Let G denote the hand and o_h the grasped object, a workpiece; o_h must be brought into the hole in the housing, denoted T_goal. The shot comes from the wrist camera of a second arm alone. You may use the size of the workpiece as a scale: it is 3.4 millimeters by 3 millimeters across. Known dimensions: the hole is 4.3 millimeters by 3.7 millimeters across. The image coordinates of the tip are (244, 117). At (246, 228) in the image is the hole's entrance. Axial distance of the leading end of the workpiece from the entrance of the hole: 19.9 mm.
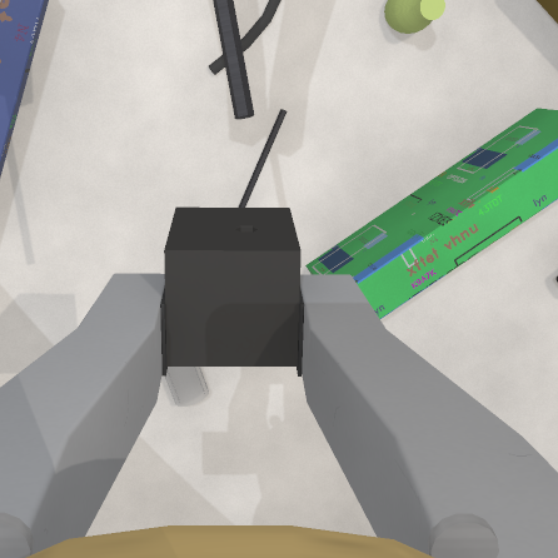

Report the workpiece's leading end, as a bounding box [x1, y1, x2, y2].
[235, 115, 254, 119]
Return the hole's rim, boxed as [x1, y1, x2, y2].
[235, 226, 258, 231]
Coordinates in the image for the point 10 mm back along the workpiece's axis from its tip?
(233, 57)
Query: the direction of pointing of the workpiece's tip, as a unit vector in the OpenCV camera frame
[0.19, 0.98, 0.11]
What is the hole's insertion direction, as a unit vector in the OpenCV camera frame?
[-0.01, 0.94, 0.34]
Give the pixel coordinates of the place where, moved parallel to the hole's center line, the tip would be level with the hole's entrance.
(243, 232)
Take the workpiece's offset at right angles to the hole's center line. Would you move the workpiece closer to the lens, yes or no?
No
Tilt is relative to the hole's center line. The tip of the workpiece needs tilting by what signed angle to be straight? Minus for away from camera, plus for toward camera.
-14°
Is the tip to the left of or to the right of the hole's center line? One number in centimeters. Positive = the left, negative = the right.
0.05
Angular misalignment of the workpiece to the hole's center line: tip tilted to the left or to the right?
Right
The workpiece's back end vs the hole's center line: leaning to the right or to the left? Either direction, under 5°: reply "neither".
Left
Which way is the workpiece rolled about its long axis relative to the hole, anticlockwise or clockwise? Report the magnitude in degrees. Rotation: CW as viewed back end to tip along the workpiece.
Hard to tell from this view: somewhere between 20° clockwise and 10° anticlockwise. A closer look or another angle would help.
